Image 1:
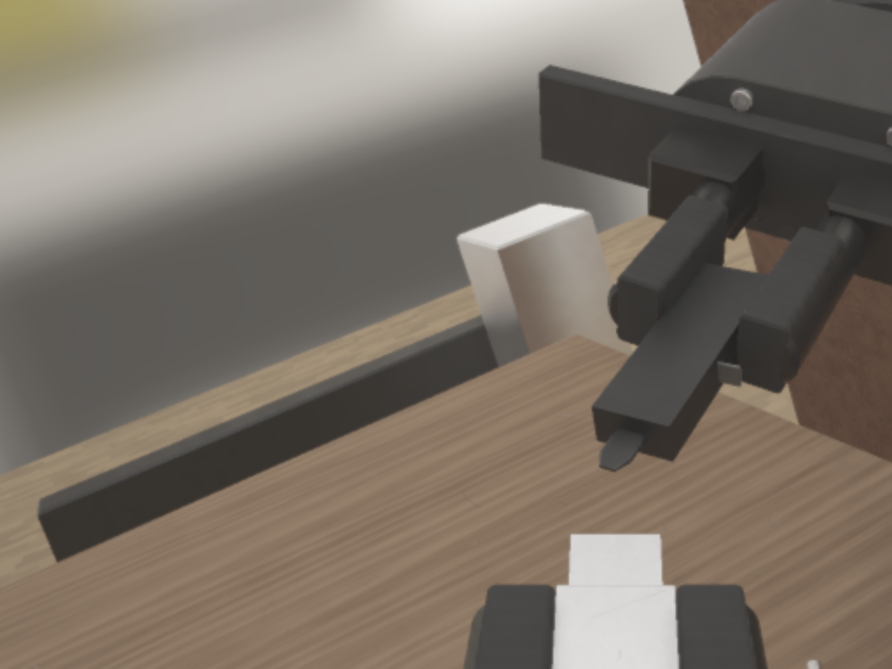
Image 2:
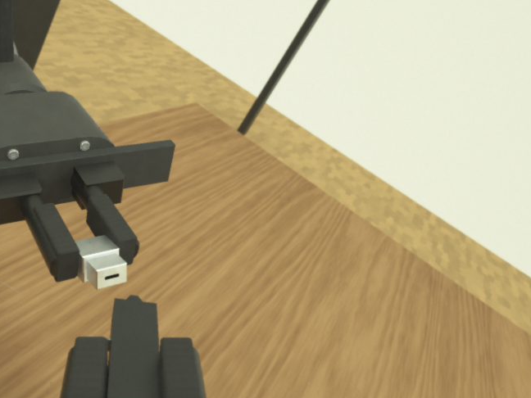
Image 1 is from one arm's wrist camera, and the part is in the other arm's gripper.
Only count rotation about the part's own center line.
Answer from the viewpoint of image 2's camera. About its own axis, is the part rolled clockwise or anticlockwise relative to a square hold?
clockwise

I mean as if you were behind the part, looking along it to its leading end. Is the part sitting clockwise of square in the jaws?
yes

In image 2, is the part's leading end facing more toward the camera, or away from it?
away
